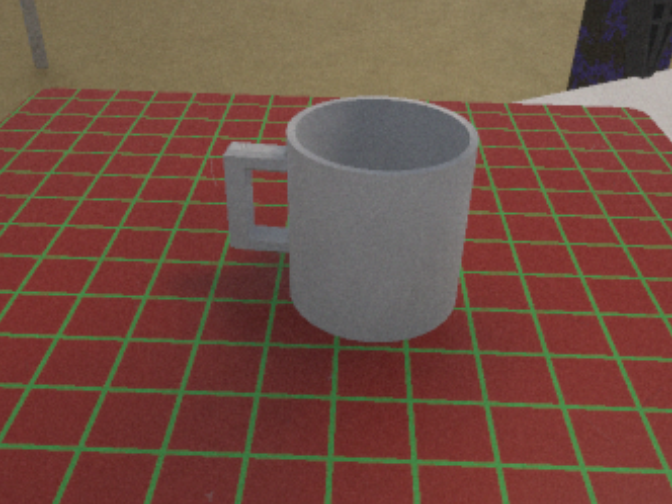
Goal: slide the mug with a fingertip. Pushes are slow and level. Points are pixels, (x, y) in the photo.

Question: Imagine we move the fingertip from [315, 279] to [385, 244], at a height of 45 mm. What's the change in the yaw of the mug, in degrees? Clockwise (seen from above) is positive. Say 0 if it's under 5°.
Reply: -23
